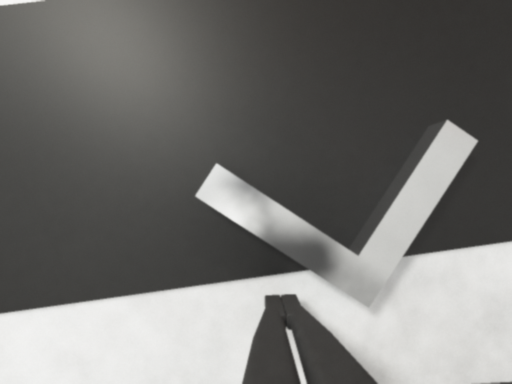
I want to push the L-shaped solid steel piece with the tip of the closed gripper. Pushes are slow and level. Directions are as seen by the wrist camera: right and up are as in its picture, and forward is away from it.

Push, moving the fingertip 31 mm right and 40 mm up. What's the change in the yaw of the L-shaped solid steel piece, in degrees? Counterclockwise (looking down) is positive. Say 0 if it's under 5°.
0

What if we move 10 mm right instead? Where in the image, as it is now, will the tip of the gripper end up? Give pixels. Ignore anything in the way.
(295, 301)
